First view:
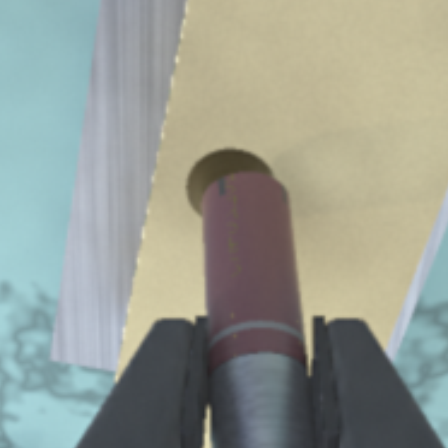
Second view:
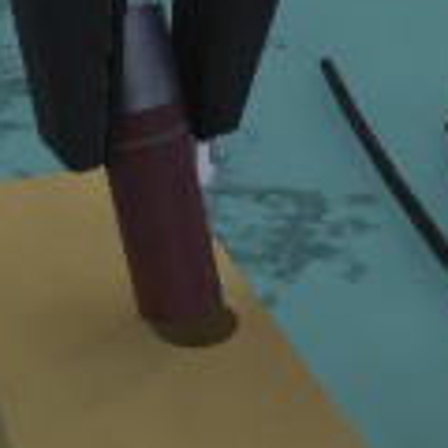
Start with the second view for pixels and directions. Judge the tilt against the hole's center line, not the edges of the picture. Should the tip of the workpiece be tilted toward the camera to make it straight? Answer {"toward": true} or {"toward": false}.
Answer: {"toward": false}

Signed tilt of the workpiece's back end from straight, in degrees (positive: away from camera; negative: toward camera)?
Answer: +12°

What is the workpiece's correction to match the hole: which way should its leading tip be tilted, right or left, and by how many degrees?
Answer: Left, 12 degrees

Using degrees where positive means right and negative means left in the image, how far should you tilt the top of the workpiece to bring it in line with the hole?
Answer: 12°

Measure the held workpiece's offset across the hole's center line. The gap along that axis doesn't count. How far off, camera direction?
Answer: 1 mm too close to the camera.

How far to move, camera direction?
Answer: 1 mm away from the camera.

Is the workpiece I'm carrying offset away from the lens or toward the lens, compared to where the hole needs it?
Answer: It's offset toward the lens.

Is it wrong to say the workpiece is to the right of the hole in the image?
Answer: Yes

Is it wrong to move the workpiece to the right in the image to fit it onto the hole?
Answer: No
